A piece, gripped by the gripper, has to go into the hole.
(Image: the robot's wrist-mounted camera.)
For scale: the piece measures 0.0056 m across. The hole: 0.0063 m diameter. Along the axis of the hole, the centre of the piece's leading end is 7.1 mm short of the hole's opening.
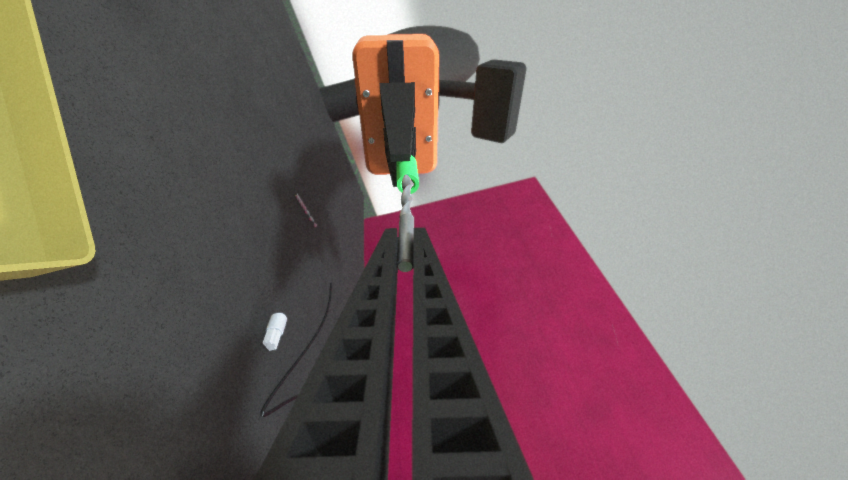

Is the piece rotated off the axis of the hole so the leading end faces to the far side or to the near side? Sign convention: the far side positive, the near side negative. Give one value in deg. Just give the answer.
2

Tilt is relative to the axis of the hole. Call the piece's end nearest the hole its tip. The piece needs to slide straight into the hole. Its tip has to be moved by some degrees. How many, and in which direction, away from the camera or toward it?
2 degrees, toward the camera.

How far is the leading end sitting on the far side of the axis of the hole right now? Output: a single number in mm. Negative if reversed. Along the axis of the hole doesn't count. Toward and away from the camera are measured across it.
-6.7

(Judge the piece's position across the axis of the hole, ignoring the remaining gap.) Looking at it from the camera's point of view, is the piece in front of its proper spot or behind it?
front

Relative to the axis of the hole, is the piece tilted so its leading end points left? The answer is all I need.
No

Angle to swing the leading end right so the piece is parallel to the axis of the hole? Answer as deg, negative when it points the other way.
-3
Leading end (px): [408, 179]
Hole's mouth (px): [407, 184]
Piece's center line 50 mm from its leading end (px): [405, 245]
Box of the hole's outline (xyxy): [401, 179, 414, 190]
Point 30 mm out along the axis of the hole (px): [410, 219]
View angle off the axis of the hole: 29°
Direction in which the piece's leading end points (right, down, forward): [-0.02, -0.60, 0.80]
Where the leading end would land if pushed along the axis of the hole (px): [407, 172]
